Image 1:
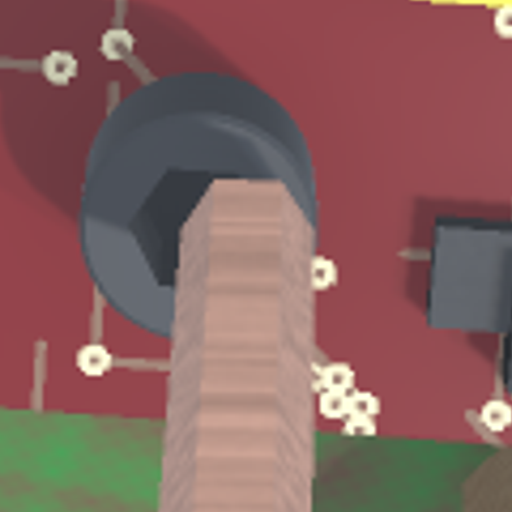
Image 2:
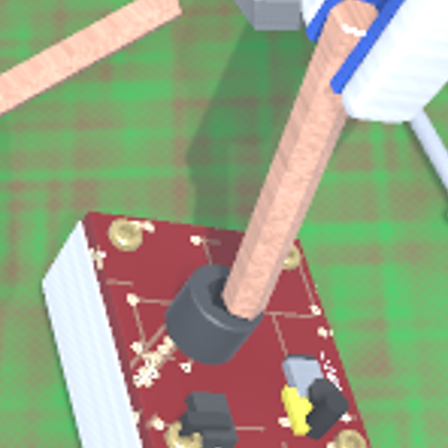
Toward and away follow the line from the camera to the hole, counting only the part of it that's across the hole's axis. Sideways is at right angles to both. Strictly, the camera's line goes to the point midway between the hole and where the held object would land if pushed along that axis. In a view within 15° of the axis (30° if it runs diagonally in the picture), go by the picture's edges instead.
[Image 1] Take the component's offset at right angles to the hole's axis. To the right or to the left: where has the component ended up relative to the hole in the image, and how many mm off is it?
To the right, 2.9 mm

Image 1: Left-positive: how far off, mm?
-2.9 mm

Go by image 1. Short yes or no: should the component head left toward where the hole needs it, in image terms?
Yes

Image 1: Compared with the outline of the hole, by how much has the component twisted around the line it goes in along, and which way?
Anticlockwise, 4.5°.

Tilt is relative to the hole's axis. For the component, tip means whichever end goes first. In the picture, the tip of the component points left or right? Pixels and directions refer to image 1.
right

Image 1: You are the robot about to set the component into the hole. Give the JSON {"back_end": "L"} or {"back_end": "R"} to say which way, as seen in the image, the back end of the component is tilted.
{"back_end": "L"}

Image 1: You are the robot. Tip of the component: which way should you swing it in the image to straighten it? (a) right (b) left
b

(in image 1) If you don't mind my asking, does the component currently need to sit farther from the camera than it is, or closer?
farther

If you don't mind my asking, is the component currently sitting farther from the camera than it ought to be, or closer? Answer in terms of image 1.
closer

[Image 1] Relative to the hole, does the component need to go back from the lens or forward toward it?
Back from the lens, 0.8 mm.

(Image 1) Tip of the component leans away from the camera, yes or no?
No

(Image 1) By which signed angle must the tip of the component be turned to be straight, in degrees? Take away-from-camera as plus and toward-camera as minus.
+14.2°
